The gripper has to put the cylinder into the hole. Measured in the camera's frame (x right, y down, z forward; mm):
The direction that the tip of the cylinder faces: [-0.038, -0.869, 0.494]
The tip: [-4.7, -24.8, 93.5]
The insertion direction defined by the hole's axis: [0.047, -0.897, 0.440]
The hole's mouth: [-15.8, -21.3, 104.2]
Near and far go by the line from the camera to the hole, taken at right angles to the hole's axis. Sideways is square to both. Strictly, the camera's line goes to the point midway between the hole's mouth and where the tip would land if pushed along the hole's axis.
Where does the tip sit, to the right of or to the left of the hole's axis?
Right
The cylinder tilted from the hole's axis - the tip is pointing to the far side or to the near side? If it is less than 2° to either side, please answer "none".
Far side
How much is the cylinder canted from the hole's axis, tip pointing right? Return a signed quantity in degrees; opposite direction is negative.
-4
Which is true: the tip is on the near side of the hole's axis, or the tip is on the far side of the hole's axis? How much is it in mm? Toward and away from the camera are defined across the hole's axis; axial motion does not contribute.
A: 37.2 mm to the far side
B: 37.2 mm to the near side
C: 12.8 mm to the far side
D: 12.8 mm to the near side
D
